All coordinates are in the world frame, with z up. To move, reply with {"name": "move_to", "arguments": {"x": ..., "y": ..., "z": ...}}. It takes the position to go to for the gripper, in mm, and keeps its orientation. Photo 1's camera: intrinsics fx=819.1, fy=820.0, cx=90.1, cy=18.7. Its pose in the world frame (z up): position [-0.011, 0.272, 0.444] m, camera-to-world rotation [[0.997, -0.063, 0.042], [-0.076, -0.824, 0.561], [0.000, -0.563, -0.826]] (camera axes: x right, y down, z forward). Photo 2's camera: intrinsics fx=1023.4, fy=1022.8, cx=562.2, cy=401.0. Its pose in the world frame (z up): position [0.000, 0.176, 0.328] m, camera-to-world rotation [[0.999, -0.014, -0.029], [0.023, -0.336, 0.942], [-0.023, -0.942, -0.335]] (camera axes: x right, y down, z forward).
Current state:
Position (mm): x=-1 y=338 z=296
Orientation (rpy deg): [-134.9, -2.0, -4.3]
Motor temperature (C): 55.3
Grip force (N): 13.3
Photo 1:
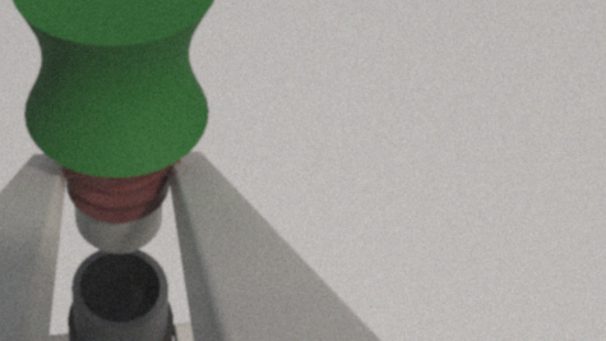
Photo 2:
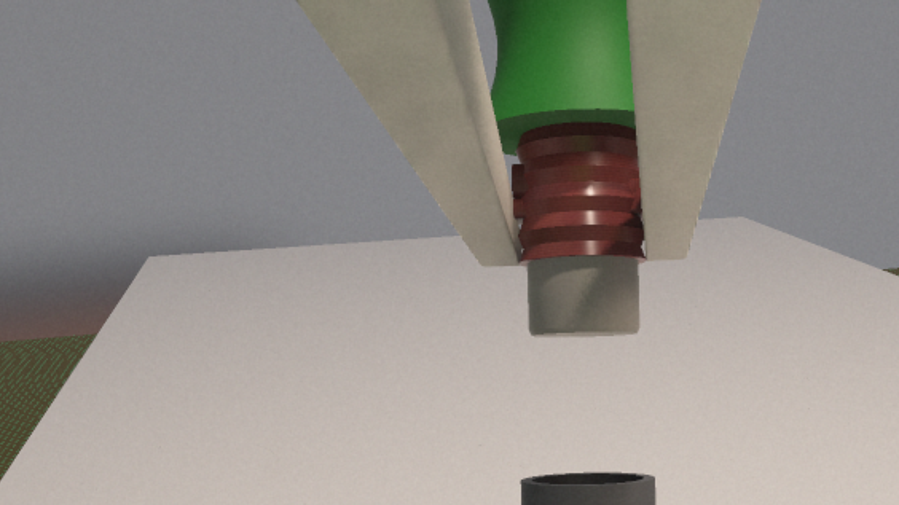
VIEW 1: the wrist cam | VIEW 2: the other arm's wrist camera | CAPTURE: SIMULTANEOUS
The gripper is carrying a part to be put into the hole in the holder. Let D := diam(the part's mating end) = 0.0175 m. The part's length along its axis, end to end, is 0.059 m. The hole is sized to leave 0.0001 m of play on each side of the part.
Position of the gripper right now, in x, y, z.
x=-1 y=338 z=296
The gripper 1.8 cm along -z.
{"name": "move_to", "arguments": {"x": -1, "y": 338, "z": 278}}
